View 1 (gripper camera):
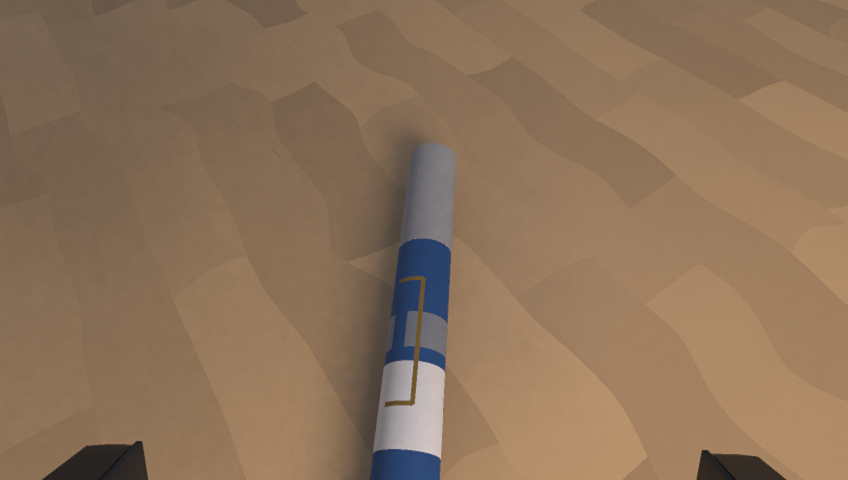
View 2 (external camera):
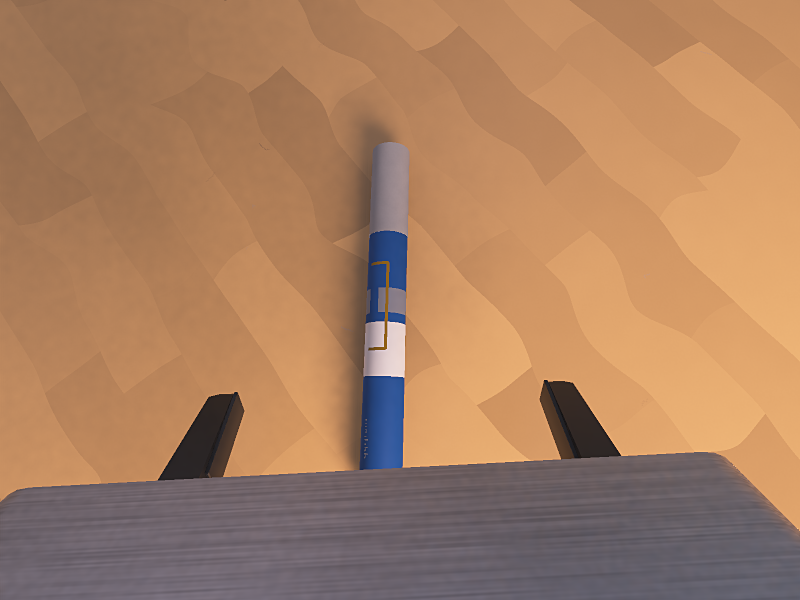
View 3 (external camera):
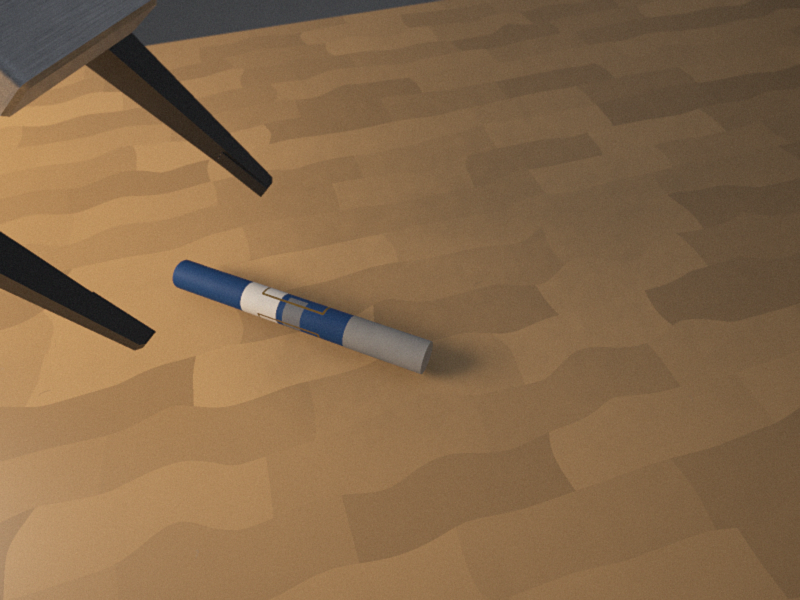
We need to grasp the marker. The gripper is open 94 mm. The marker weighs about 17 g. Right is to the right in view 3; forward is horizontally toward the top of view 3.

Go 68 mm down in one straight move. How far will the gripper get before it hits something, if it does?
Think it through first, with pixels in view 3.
Path of the gripper's tip: (215, 255) to (251, 338)
Height above the table: 40 mm to -28 mm
After 37 mm, a finger hits the table at (275, 246).
Answer: About 37 mm
